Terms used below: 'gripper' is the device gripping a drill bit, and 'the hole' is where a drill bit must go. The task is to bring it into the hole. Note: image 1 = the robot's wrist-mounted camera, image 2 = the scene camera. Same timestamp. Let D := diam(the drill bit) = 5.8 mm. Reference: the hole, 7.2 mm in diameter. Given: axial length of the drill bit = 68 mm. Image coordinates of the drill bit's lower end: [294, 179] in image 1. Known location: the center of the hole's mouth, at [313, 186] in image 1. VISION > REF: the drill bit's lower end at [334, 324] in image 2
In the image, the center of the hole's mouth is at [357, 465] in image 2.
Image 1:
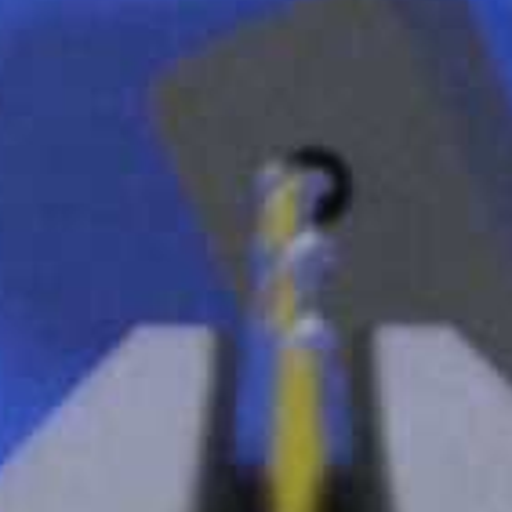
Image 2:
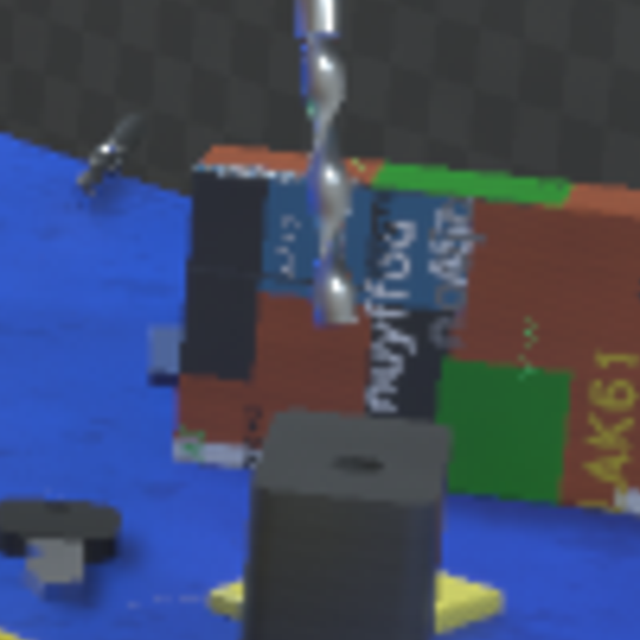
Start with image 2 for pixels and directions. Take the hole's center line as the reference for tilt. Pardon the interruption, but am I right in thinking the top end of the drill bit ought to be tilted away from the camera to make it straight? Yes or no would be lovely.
No
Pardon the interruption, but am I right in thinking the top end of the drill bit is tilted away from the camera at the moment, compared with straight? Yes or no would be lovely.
Yes
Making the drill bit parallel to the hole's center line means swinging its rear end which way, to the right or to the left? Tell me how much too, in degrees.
right, 8 degrees
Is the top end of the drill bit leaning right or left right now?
Left
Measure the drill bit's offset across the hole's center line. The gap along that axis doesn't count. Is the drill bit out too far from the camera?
No
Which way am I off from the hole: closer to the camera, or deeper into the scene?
Closer to the camera.
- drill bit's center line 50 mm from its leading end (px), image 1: [294, 495]
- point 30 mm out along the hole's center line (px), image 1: [202, 232]
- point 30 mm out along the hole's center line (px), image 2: [376, 243]
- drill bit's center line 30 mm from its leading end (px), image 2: [323, 94]
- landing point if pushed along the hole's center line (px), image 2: [323, 463]
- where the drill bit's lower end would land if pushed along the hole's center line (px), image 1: [354, 156]
